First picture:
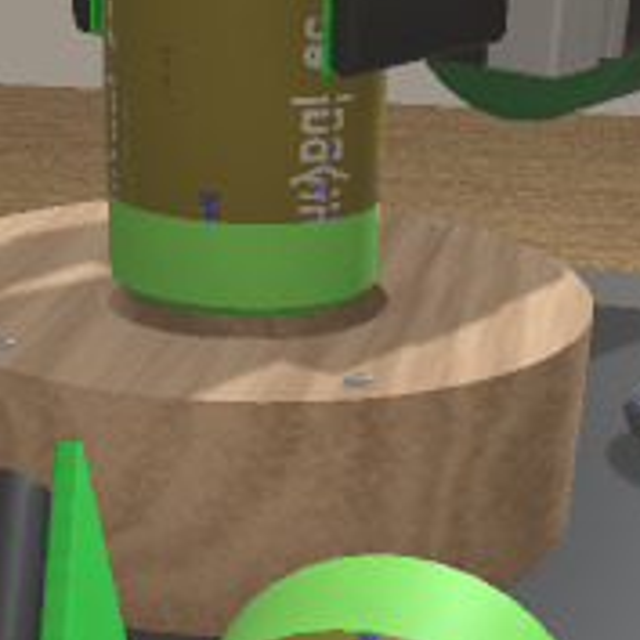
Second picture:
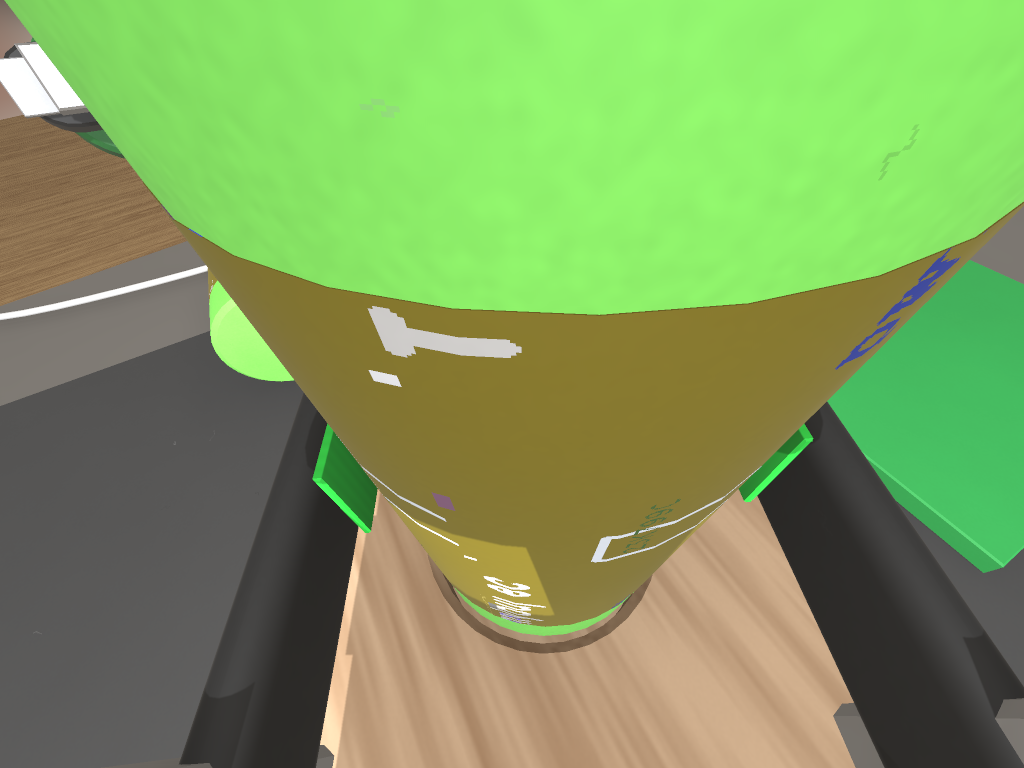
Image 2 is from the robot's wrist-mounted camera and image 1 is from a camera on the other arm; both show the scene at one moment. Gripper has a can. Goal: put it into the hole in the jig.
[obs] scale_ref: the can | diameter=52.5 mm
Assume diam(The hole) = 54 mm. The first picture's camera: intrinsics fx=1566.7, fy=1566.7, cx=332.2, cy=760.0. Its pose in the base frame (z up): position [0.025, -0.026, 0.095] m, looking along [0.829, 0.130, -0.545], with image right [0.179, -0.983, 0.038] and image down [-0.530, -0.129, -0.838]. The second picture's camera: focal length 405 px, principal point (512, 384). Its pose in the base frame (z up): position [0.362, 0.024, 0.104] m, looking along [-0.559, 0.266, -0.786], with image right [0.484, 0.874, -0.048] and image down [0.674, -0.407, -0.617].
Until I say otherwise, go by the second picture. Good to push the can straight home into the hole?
Yes. It's lined up and straight, so guide it straight in.
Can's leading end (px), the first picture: (243, 280)
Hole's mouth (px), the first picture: (243, 293)
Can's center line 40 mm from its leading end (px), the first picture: (245, 62)
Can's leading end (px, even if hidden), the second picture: (540, 513)
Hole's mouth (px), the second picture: (539, 516)
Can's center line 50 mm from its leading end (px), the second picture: (545, 396)
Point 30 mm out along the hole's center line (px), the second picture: (540, 462)
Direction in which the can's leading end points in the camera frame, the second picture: [0.04, 0.60, 0.80]
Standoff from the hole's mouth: 3 mm
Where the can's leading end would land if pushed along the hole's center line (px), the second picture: (540, 516)
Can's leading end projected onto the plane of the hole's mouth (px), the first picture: (243, 293)
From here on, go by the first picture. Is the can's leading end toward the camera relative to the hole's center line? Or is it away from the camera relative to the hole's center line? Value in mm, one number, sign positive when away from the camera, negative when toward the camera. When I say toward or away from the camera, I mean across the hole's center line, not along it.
0
